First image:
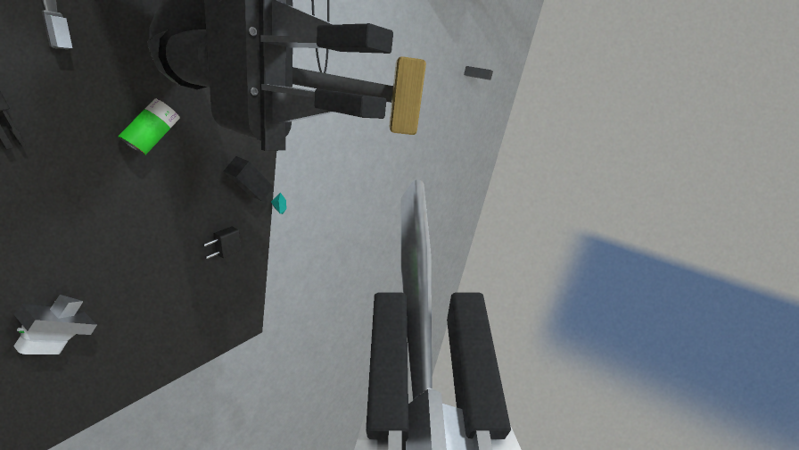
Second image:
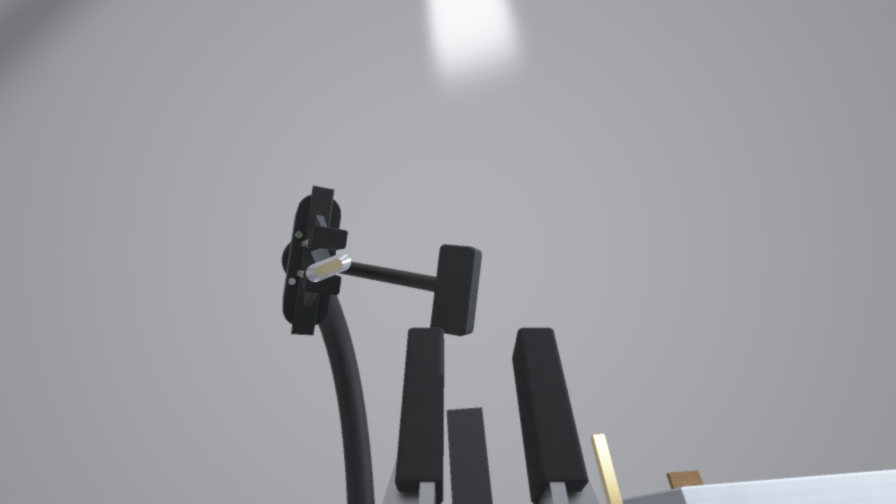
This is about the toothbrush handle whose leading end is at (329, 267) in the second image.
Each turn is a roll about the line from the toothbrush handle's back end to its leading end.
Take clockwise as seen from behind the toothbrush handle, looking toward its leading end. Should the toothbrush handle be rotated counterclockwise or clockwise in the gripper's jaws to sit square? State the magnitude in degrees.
counterclockwise, 30 deg
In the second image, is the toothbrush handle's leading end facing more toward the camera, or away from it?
toward
